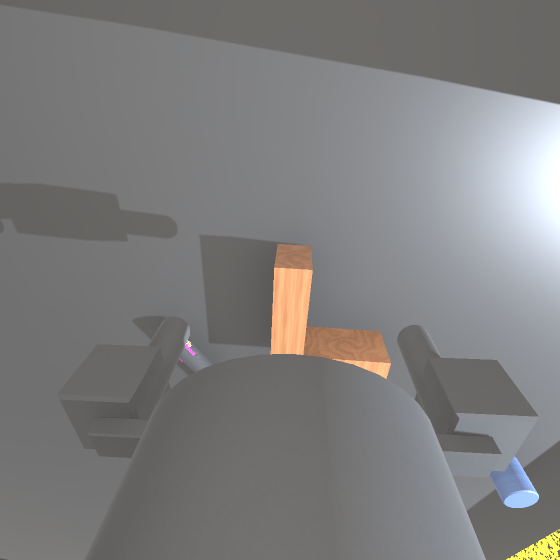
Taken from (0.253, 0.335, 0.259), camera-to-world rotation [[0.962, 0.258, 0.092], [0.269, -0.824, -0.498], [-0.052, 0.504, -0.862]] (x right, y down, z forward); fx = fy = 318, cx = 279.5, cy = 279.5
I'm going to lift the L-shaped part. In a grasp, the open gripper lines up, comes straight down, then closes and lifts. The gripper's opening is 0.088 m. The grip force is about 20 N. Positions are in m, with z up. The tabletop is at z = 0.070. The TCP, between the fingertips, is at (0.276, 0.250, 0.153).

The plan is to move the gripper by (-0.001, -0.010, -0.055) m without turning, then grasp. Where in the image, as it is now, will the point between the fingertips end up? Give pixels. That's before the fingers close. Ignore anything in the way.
(288, 284)

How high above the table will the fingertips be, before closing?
0.028 m

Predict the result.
It's held firmly, and lifts cleanly.
